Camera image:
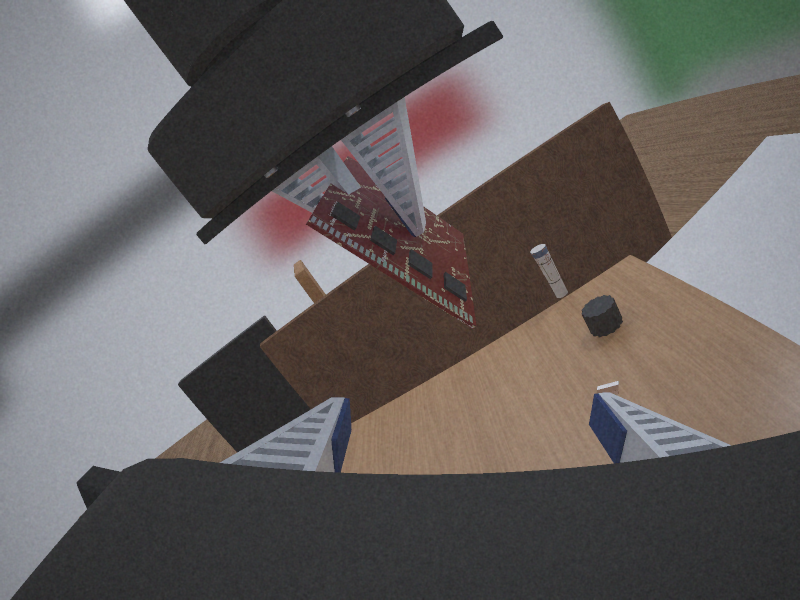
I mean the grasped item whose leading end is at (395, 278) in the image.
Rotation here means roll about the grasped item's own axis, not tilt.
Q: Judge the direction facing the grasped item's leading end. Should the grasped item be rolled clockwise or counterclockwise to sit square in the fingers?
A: clockwise
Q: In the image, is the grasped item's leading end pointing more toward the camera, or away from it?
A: toward
